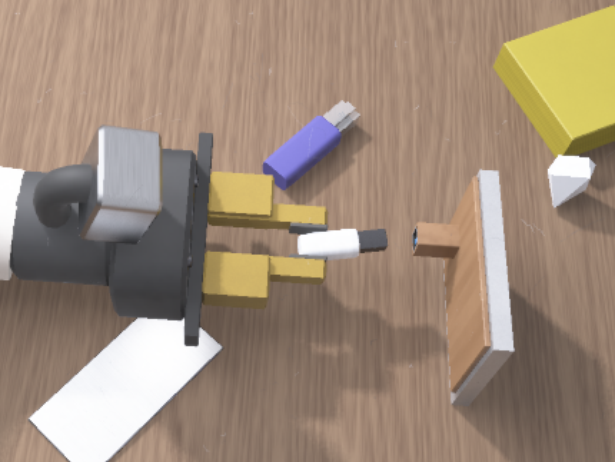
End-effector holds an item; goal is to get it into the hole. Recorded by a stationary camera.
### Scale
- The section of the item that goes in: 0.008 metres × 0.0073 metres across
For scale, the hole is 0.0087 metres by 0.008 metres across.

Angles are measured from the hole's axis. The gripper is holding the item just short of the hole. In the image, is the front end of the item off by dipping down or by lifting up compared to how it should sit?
up
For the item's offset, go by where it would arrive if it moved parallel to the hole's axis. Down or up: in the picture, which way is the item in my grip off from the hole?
down
